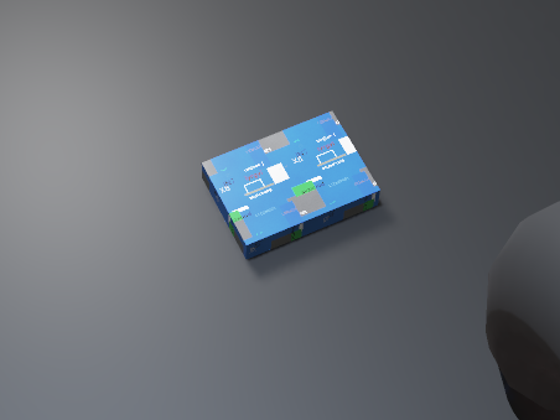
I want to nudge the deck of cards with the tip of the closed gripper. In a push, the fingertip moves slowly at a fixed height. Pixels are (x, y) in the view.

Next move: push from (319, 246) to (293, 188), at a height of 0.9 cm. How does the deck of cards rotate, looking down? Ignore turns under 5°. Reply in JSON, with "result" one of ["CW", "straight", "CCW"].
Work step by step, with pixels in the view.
In the view, it goes mostly up.
The center of mass is at (289, 183).
The push's line passes through the center of mass.
Pushing up, through the center of mass, slides it with almost no turn.
Answer: {"result": "straight"}
